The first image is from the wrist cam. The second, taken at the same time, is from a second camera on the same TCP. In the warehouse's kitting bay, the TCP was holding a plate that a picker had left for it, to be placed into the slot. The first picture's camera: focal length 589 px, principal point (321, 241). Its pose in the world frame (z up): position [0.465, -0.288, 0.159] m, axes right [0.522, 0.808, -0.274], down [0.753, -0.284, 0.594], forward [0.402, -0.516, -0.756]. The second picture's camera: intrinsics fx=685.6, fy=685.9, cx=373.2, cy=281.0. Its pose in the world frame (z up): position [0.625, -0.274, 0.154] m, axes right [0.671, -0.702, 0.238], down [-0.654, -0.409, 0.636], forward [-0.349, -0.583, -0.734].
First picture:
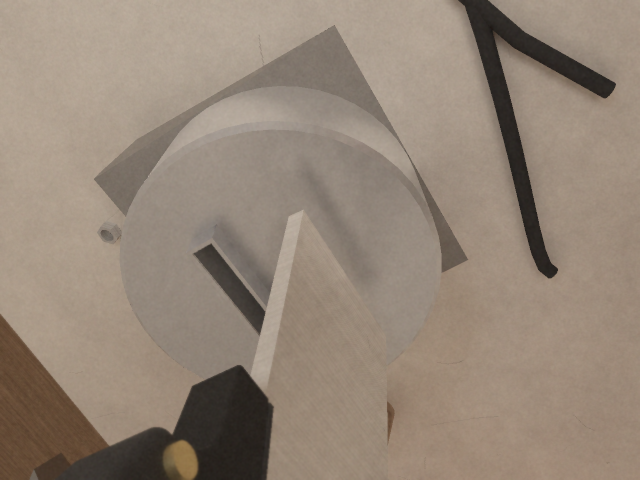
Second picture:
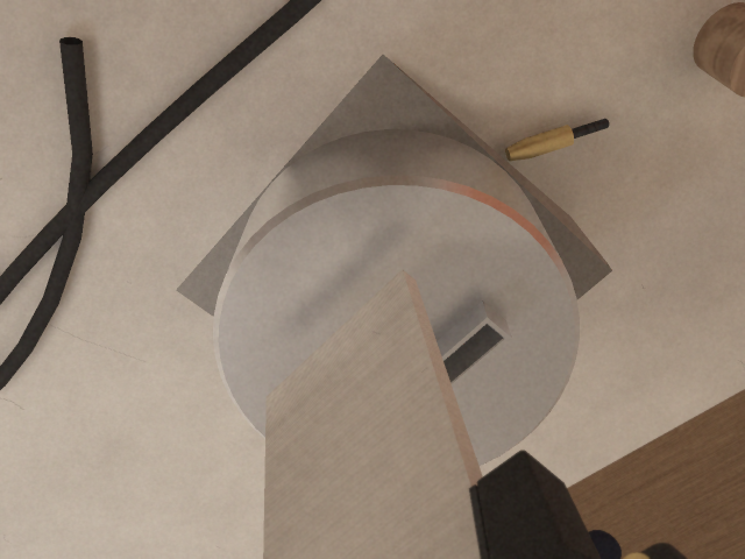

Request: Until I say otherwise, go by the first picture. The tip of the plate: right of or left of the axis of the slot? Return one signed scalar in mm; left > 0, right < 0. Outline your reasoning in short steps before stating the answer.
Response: Leading end at (340, 278), slot at (252, 311)
Gap along the axis ≈ 7.7 mm
Pushed straight in, it lands at (339, 265)
Its miss has a component of 84.1 px right
Scale that way ≈ 3.16 px/mm
Offset = 84.1 / 3.16 = 26.6 mm
Final answer: -26.6
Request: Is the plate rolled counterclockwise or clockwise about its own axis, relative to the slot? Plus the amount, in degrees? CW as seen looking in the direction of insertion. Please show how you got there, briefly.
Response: Across its leading end, its midline runs from (333, 281) to (347, 276)
Matched to the slot, that would run from (333, 281) to (347, 275)
So it's rolled about 2° clockwise
Final answer: 2 degrees clockwise
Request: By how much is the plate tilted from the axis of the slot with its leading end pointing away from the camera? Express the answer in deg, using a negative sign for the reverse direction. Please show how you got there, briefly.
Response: If it were straight, the plate would be seen about 32° from end-on
It's seen about 38° from end-on
Its rear end leans 38 - 32 = 6° farther from the camera, so its leading end points closer to the camera
Final answer: -6
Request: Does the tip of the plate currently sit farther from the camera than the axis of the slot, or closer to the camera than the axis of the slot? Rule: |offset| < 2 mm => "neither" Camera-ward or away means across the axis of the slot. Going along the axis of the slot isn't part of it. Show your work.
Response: The first picture: leading end at (340, 278), slot at (252, 311)
The second picture: leading end at (338, 340), slot at (426, 390)
Let g be the gap along the axis, d the offset away from the first picture's camera, and s the offset to the right in the first picture
s ≈ 26.6 mm
In the first picture it looks -13.7 mm out along the axis: 0.58 g + 0.81 d - 0.1 s = -13.7
In the second picture it looks -21.3 mm across the axis (right is positive): 1.0 d - 0.08 s = -21.3
Solving: g = 7.7 mm, d = -19.2 mm
Final answer: closer
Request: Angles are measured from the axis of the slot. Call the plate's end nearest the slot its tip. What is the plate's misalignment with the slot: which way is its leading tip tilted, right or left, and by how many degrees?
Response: Right, 4 degrees
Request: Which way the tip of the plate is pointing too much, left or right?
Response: It points too much to the right.
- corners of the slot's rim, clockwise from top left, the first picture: (193, 254), (211, 244), (305, 362), (288, 370)
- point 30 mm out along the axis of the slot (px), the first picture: (241, 373)
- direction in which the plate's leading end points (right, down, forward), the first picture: [0.08, -0.56, 0.83]
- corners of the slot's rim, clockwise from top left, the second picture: (355, 438), (486, 324), (503, 338), (371, 450)
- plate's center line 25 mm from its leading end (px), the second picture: (346, 403)
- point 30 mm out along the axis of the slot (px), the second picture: (434, 465)
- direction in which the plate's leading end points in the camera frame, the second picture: [-0.12, -0.51, 0.85]
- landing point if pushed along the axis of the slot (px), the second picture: (339, 324)
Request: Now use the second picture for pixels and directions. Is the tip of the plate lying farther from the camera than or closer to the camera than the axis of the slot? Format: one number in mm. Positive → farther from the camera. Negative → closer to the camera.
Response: -22.8
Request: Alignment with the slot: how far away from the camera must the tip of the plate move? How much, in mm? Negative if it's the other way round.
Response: 22.8
